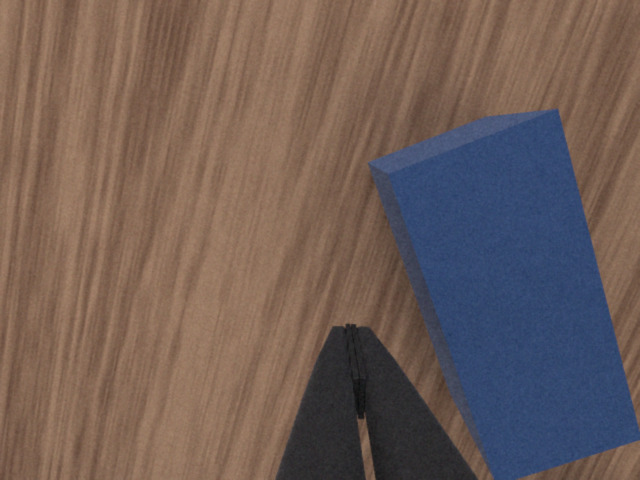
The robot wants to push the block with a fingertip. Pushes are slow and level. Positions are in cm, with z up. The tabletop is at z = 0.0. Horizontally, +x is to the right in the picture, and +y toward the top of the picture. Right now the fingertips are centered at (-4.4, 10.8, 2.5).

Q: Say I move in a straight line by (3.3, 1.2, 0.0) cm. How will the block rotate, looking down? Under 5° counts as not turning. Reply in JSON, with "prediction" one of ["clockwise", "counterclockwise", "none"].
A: {"prediction": "none"}
